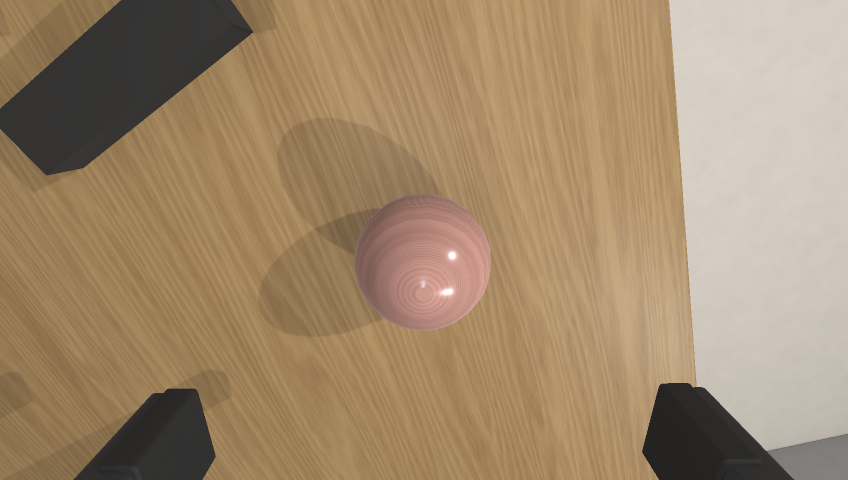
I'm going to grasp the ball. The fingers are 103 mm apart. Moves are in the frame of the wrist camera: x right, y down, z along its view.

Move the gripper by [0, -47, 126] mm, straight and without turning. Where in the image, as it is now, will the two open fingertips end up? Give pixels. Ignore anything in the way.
[334, 232] and [515, 230]

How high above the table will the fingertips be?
7 mm

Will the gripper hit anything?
No

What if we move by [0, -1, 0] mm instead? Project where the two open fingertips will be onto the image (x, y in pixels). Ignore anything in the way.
[206, 418] and [646, 413]

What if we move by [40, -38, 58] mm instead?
[397, 252] and [661, 249]

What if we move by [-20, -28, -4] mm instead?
[110, 306] and [570, 300]

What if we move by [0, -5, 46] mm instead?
[282, 347] and [571, 343]
